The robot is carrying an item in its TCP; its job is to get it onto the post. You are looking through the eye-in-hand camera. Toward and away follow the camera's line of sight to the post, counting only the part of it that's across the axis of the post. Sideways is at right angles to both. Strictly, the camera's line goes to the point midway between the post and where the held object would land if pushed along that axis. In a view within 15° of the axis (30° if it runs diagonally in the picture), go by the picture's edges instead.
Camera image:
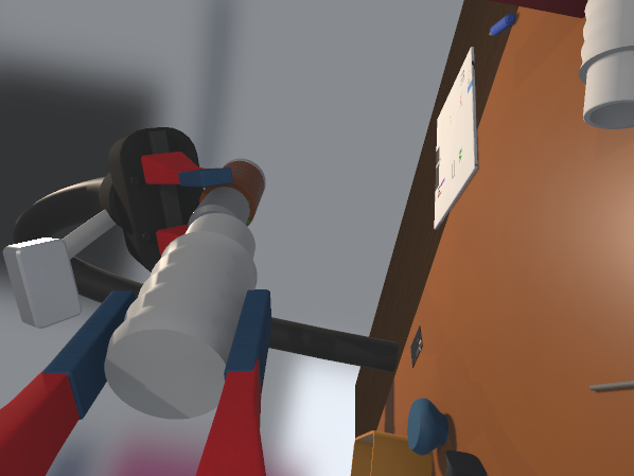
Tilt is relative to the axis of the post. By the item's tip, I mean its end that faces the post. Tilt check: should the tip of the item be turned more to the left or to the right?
right
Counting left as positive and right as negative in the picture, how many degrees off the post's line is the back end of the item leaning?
-3°
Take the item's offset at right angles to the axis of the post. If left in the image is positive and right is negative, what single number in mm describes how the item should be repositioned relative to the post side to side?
+4.8 mm
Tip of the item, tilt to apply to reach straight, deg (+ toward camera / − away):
-5°
